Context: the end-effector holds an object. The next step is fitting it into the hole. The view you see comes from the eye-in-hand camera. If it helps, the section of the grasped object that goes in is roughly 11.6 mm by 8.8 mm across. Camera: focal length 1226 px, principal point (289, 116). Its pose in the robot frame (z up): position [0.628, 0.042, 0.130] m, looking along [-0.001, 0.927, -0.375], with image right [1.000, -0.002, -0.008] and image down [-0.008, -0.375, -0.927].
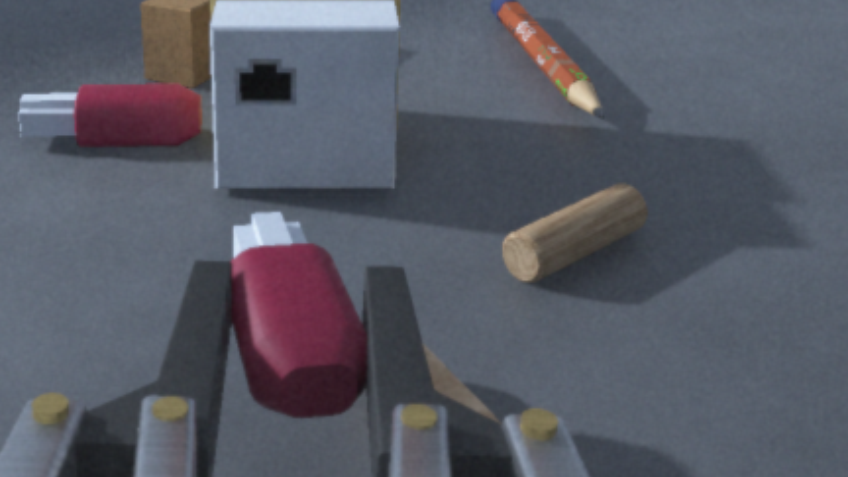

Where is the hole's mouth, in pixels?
(265, 86)
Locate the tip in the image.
(265, 240)
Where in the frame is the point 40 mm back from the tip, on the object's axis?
(308, 363)
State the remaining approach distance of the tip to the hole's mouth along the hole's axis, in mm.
75.6 mm
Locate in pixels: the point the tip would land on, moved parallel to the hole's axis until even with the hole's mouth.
(278, 89)
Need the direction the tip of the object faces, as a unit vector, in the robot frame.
[-0.17, 0.98, -0.01]
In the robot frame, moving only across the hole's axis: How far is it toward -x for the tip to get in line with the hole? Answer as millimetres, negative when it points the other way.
3.0
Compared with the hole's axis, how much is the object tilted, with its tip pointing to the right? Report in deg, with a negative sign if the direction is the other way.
-11
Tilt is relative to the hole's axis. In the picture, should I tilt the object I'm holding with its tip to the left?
No
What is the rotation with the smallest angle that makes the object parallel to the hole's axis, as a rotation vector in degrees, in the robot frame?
[0, 0, -11]
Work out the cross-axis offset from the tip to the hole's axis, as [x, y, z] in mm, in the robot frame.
[-3.0, 0.1, 0.6]
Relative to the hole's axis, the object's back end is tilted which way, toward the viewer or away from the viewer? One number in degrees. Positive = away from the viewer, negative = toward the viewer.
-2
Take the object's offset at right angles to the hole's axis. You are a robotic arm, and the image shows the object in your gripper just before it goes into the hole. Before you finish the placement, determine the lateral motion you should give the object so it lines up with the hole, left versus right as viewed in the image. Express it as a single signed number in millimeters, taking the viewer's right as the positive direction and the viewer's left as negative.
-3.0 mm
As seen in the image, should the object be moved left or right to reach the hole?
Left
